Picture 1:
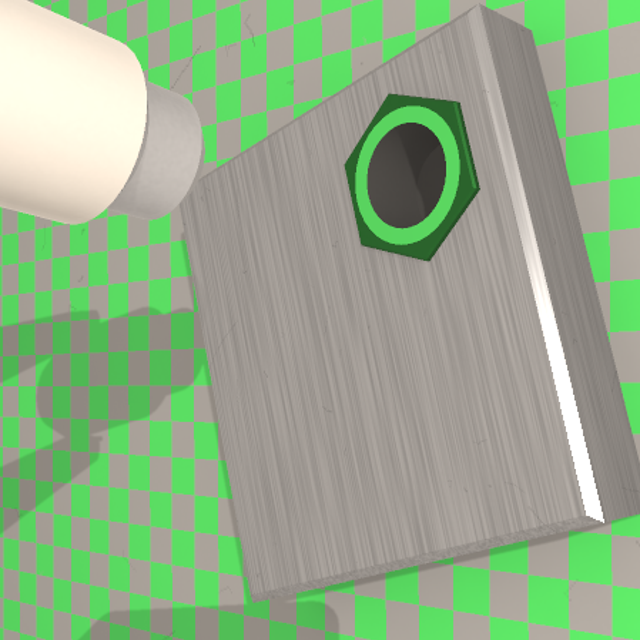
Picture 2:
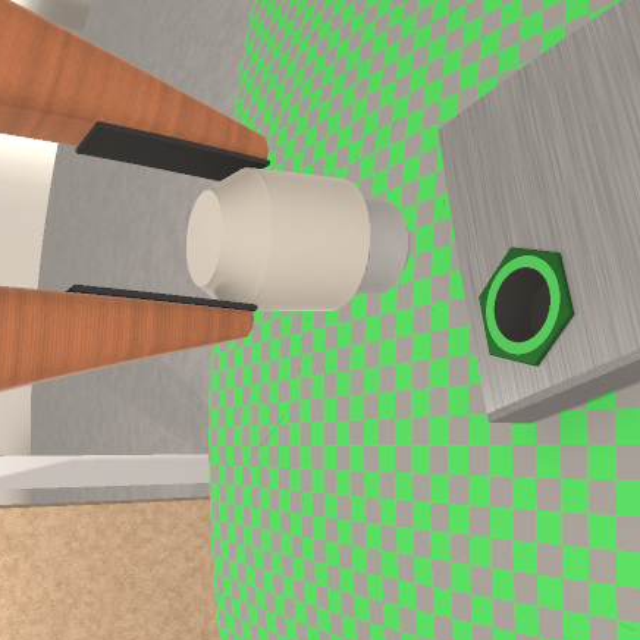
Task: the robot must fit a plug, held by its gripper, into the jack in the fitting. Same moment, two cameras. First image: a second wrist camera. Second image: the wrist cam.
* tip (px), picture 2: (390, 248)
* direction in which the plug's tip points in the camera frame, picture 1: [0.56, 0.11, 0.82]
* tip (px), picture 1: (175, 162)
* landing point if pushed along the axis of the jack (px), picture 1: (385, 206)
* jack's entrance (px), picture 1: (405, 175)
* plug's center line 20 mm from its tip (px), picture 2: (305, 242)
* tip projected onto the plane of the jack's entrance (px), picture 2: (536, 282)
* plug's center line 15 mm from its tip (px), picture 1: (80, 129)
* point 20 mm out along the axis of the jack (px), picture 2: (461, 292)
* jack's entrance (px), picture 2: (521, 304)
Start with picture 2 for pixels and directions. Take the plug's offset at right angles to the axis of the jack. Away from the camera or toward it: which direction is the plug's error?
Toward the camera.
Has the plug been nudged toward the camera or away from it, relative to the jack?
Toward it
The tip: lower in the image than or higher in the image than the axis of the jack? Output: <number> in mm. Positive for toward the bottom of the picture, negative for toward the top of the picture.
-6.2
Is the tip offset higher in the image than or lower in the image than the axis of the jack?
higher
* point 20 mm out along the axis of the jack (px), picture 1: (323, 154)
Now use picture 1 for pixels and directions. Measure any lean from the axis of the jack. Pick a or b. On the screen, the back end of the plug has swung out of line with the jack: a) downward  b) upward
b
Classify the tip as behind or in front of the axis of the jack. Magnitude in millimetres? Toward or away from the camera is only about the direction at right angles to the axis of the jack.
3.4 mm behind
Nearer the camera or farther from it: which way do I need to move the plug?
Nearer the camera.
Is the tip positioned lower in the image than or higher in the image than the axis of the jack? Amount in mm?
6.1 mm lower
